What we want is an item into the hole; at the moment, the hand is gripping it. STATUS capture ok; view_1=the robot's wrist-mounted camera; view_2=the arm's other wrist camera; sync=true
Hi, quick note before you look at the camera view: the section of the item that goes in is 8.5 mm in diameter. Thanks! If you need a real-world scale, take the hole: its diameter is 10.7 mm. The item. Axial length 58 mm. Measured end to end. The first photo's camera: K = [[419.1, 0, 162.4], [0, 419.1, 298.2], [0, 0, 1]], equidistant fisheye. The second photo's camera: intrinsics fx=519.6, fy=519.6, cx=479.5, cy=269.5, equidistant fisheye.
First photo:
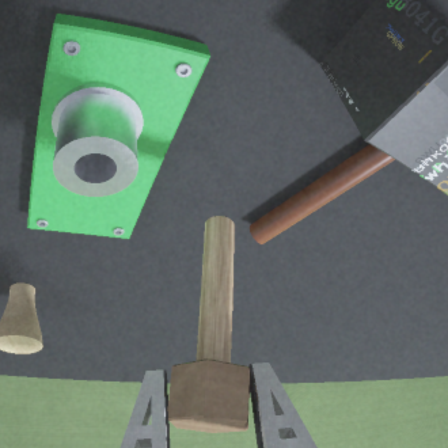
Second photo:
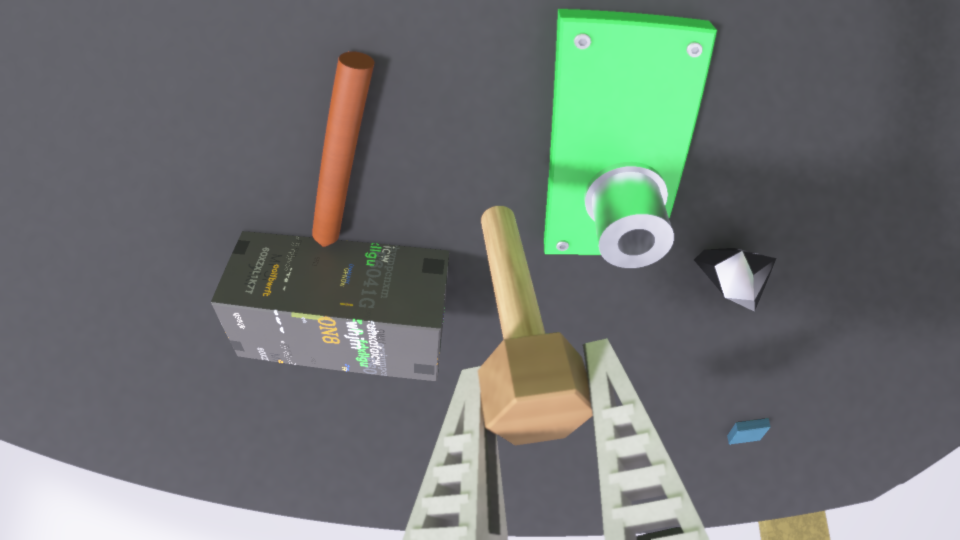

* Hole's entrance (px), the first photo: (95, 168)
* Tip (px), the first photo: (219, 223)
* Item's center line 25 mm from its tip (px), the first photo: (216, 300)
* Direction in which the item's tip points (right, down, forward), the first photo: [0.10, -0.89, 0.45]
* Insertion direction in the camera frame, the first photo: [-0.08, -0.89, 0.46]
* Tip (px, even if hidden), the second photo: (497, 217)
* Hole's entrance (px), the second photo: (636, 242)
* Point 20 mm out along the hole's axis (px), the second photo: (648, 299)
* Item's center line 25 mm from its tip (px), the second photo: (513, 289)
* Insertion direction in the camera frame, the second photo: [0.04, -0.75, 0.66]
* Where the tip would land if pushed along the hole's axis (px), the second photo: (497, 210)
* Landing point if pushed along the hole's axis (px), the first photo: (218, 216)
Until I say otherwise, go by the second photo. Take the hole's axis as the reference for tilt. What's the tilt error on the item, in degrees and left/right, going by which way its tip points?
10° left
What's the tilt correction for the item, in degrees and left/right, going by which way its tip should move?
10° right
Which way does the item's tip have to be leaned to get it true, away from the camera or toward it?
Toward
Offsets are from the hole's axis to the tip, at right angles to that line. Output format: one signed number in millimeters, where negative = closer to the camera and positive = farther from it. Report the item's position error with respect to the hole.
-17.4
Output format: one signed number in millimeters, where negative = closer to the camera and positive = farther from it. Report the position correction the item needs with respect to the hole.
17.4
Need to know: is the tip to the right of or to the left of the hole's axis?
Left
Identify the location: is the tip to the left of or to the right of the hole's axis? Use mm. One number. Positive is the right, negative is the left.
-35.9
